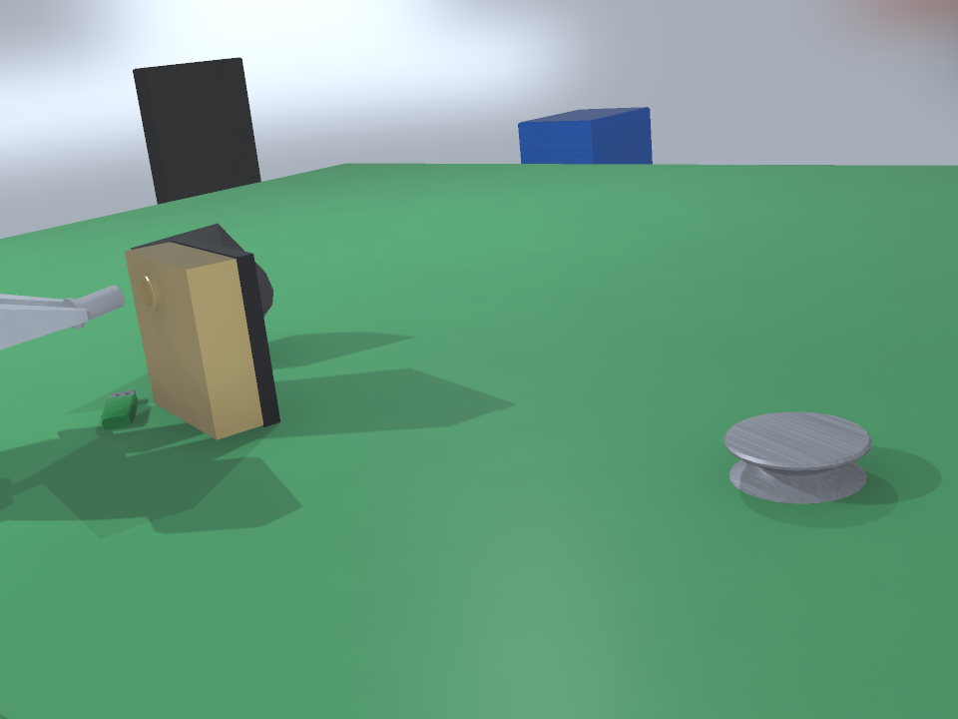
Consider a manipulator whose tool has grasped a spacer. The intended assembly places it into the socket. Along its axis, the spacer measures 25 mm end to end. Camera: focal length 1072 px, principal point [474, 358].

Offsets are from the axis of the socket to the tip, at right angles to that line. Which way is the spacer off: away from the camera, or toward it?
away
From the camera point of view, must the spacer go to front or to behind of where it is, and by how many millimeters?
To front, 14 mm
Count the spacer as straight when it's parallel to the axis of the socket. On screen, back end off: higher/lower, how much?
Lower, 8°
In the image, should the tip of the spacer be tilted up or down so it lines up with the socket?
down
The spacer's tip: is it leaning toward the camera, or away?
away
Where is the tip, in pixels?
[117, 296]
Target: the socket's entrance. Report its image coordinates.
[146, 293]
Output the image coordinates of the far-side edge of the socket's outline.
[142, 294]
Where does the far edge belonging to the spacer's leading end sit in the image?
[111, 297]
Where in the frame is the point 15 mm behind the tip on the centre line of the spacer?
[90, 306]
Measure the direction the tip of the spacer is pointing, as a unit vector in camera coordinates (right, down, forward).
[0.62, -0.38, 0.69]
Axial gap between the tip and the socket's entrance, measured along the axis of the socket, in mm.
10 mm
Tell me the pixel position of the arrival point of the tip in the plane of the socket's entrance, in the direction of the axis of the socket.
[136, 291]
